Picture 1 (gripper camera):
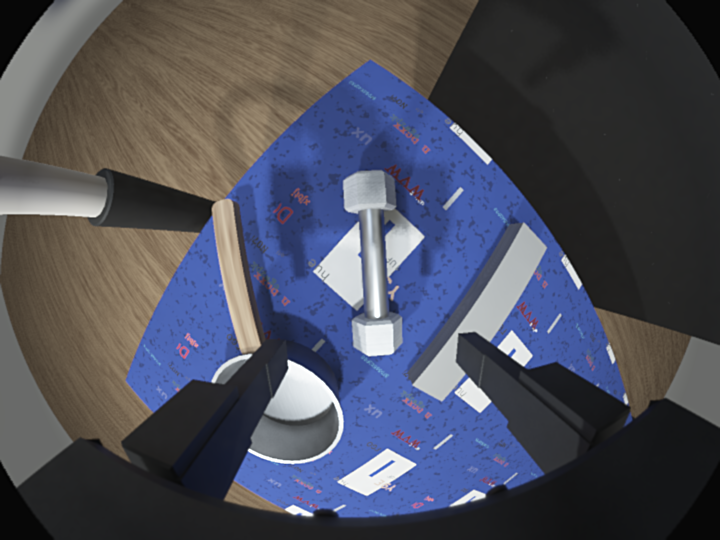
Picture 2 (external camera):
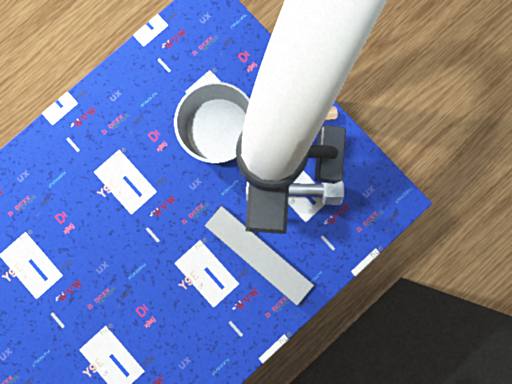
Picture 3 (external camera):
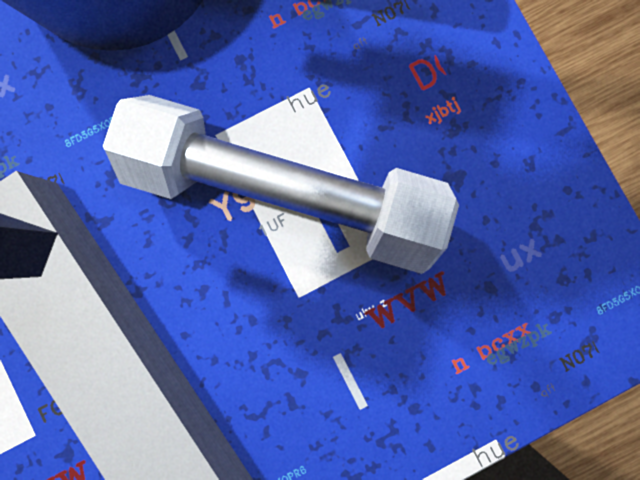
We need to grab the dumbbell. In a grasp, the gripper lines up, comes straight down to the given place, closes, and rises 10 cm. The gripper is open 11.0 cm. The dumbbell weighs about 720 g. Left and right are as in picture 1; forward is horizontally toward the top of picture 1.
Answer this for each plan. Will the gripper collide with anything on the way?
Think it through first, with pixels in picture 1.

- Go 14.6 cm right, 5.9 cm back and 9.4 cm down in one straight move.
Path of the gripper's tip: (373, 354) to (491, 359)
Height above the table: 10.9 cm to 1.6 cm
After 15.8 cm, a finger hits the bar at (434, 374).
Answer: Yes
